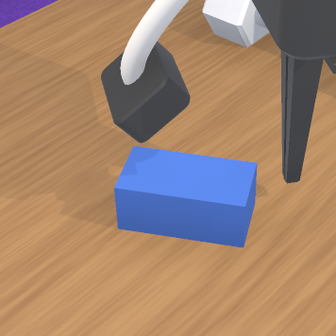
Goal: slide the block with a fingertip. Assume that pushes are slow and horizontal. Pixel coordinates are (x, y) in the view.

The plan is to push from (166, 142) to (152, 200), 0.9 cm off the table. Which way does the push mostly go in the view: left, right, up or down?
down

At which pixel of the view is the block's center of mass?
(187, 195)

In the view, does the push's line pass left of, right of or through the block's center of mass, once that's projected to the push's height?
Left of it

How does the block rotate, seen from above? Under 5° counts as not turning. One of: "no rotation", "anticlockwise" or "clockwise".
anticlockwise
